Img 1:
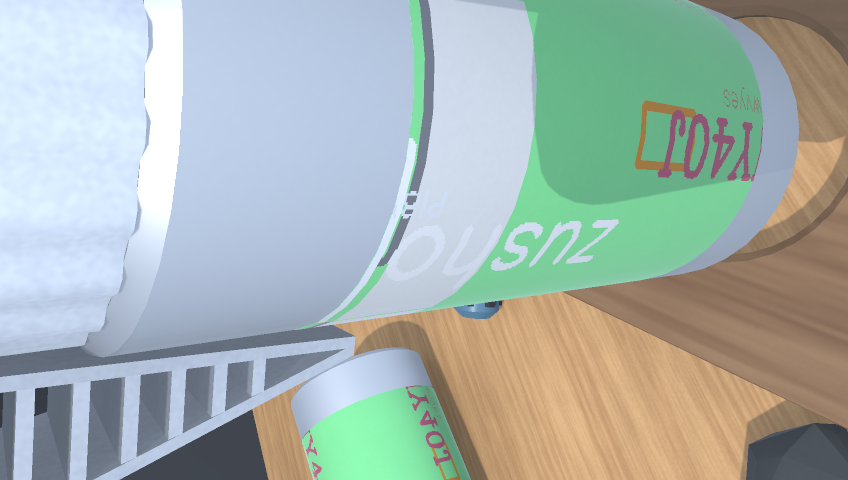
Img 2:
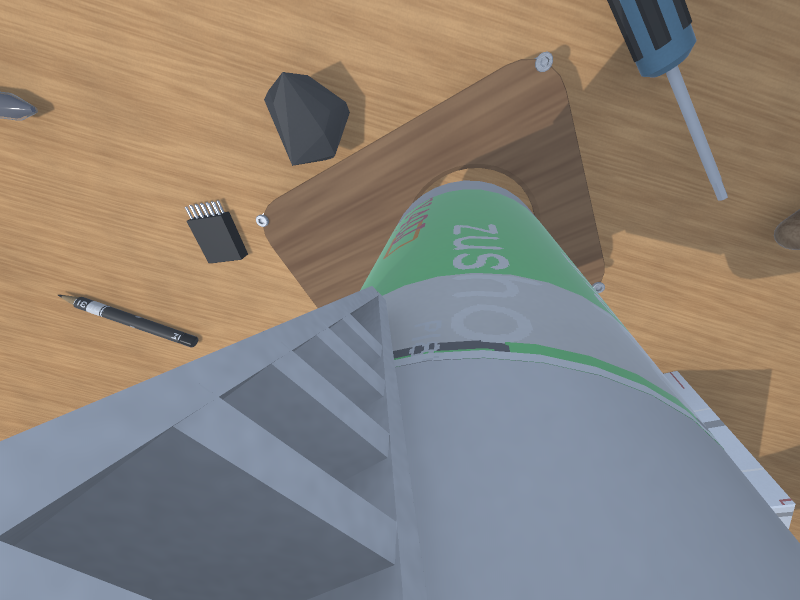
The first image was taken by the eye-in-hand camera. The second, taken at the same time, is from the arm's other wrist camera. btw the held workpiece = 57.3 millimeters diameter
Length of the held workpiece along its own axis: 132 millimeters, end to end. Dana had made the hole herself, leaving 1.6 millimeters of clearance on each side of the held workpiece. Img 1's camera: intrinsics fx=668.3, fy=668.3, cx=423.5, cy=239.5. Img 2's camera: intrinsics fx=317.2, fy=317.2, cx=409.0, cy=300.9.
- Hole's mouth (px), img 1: (722, 135)
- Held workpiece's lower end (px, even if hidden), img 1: (662, 144)
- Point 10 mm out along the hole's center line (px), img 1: (703, 131)
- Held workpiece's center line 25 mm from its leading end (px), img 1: (596, 137)
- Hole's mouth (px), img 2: (470, 235)
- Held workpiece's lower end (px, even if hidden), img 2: (463, 256)
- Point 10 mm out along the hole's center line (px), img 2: (472, 243)
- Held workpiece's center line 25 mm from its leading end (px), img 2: (465, 285)
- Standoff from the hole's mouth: 32 mm
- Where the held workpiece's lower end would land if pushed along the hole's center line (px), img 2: (459, 229)
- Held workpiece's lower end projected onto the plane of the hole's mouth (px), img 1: (729, 158)
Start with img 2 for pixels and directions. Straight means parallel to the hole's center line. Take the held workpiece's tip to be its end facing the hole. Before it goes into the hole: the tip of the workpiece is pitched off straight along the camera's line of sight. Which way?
Away from the lens
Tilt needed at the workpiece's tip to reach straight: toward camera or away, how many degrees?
Toward, 2°
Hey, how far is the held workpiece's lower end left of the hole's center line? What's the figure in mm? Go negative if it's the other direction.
+5
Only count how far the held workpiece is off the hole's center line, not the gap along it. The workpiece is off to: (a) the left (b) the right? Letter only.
a
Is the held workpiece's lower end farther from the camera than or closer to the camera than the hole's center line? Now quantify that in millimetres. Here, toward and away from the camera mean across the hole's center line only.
4 mm closer
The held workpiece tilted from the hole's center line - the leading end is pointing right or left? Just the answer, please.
Right
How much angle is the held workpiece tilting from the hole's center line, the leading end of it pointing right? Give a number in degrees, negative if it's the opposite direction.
+2
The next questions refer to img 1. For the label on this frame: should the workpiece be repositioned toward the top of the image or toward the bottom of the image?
Top
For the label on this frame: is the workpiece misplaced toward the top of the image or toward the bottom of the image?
Bottom
